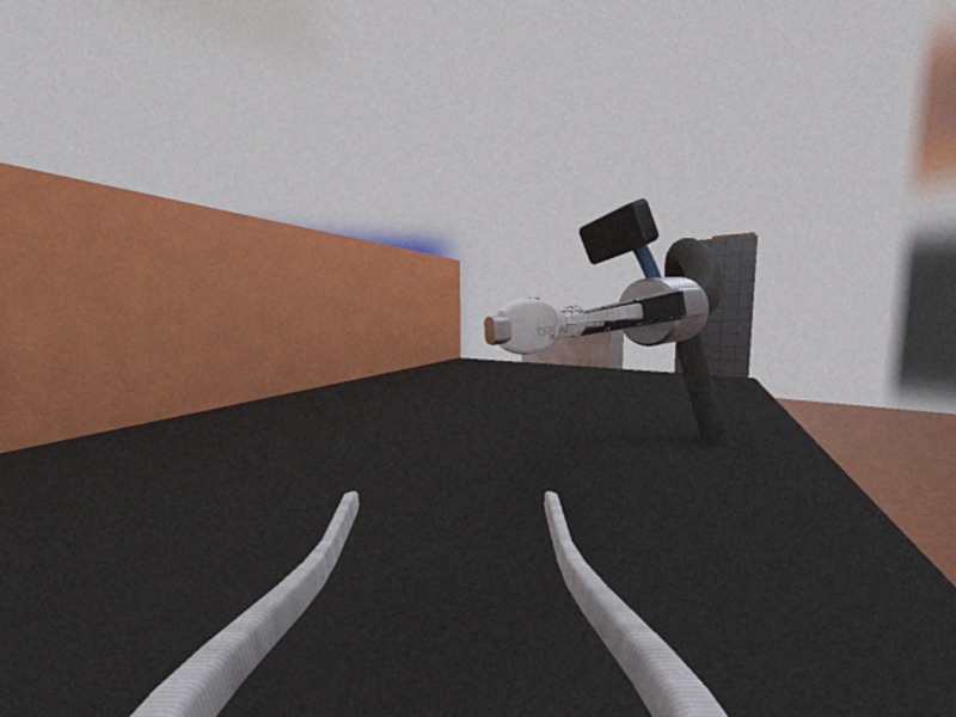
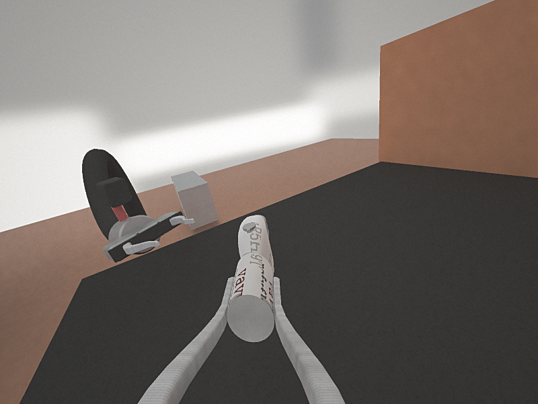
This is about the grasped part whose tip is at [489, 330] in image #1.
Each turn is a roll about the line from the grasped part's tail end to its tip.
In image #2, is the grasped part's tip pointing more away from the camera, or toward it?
Away

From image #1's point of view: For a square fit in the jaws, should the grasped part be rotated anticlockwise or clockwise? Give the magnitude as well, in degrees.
Anticlockwise, 11°
